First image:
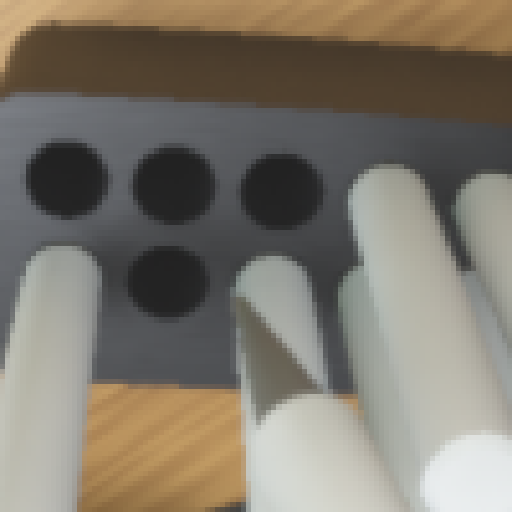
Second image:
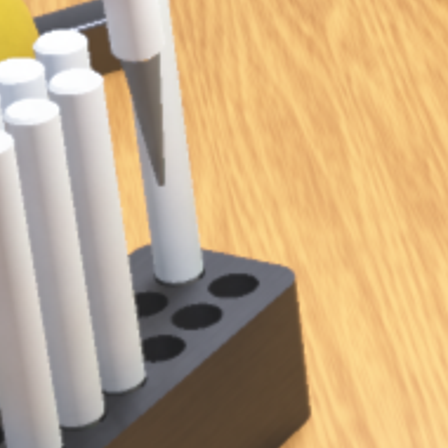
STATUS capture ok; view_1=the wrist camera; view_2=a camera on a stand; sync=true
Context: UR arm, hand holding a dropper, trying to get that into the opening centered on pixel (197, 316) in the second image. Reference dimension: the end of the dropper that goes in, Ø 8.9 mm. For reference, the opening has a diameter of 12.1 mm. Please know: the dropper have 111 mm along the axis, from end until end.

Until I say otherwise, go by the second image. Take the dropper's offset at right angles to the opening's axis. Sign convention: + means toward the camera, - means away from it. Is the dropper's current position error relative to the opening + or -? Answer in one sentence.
The error is +.

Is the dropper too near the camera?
Yes

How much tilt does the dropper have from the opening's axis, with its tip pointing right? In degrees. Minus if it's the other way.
1

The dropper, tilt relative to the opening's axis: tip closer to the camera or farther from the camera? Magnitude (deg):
9° farther

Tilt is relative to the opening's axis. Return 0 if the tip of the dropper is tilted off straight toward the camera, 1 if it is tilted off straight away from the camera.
1

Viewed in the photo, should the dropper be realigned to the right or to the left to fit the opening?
Right

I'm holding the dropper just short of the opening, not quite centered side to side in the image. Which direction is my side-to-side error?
Leftward.

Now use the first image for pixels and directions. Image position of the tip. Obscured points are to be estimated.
(239, 302)

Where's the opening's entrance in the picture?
(174, 185)

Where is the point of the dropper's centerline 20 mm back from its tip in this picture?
(273, 372)

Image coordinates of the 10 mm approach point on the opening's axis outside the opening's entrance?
(173, 212)

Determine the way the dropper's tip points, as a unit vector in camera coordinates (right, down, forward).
[-0.19, -0.43, 0.88]

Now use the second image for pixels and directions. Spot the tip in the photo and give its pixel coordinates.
(161, 184)

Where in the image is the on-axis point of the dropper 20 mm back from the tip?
(149, 111)

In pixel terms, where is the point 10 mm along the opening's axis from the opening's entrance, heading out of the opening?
(192, 279)

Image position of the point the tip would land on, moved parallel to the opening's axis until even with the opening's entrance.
(181, 333)

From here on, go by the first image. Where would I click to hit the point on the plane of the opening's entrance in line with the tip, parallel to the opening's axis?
(230, 181)
